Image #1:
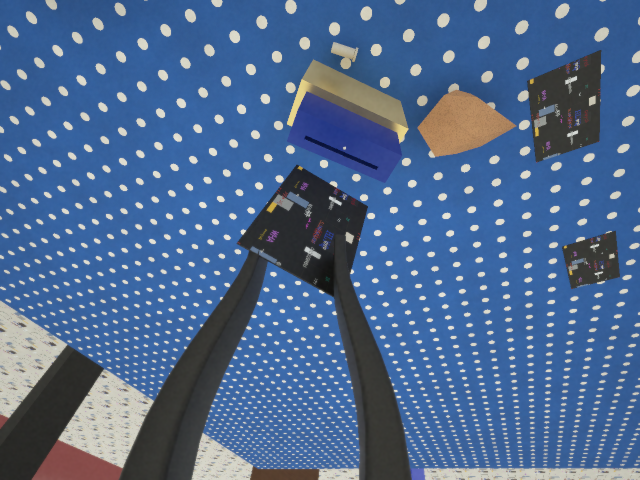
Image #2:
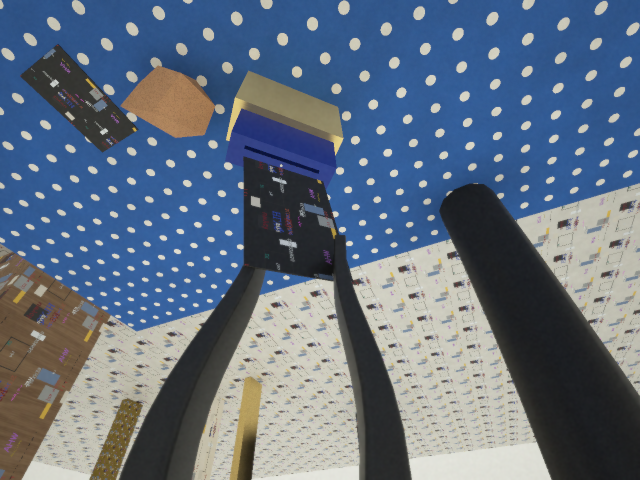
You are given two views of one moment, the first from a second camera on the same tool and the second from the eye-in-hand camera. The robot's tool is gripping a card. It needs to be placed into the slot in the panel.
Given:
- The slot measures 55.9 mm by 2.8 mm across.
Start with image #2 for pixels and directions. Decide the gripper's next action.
Swing the card's back end 9 degrees to the left, pivoting on its tip. Turn it 4 degrees anticlockwise, as seen from its back end. Shift the card 2.3 mm to the left and 9.8 mm further from the camera. Then guide it straight in.
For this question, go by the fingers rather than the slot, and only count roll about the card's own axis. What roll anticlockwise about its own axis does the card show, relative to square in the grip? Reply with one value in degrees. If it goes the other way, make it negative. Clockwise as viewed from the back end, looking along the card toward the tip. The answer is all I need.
-27
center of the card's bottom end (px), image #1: (332, 185)
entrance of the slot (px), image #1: (341, 153)
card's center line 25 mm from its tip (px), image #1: (323, 204)
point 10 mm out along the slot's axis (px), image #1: (341, 159)
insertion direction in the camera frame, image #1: [0.10, -0.64, 0.76]
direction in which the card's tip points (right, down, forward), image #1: [0.25, -0.58, 0.77]
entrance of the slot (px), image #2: (283, 160)
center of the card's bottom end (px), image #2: (285, 169)
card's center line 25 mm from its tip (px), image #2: (289, 193)
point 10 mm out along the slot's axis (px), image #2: (282, 167)
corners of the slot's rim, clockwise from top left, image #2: (245, 145), (319, 170), (318, 174), (244, 148)
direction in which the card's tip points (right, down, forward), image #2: [-0.17, -0.71, 0.69]
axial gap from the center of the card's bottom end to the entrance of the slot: 29.5 mm
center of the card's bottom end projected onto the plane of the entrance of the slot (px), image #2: (287, 148)
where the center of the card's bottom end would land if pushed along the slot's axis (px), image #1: (335, 165)
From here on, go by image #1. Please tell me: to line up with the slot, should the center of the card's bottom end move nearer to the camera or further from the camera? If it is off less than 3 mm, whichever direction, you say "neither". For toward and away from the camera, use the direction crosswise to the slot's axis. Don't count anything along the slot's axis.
nearer
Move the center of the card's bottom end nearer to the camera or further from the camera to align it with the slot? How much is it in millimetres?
9.5 mm nearer
